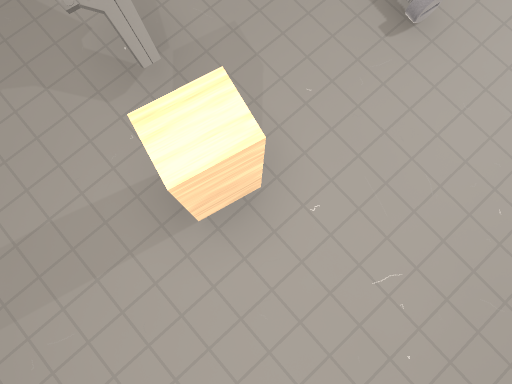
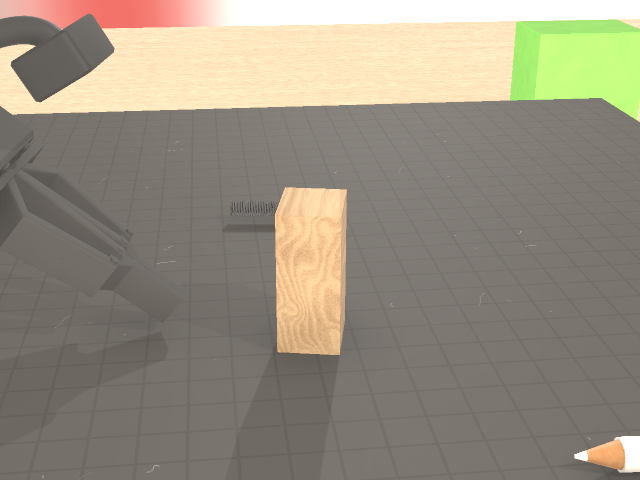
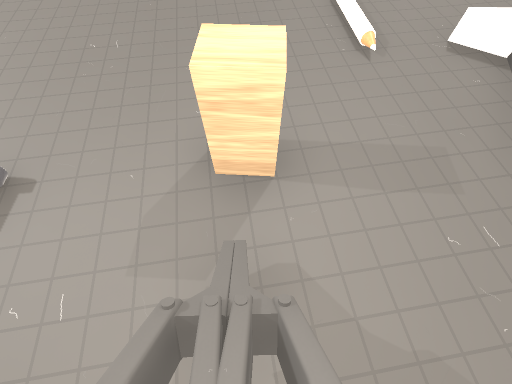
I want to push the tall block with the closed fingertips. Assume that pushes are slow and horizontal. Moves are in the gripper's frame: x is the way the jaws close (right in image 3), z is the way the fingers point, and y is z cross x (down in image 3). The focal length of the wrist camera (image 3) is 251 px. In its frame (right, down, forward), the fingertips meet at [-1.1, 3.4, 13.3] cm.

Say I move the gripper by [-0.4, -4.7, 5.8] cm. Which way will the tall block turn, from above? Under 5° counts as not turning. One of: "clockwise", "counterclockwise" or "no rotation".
clockwise

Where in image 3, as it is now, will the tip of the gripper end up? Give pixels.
[231, 147]

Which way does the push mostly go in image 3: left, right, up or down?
up

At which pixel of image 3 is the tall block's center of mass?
[244, 113]
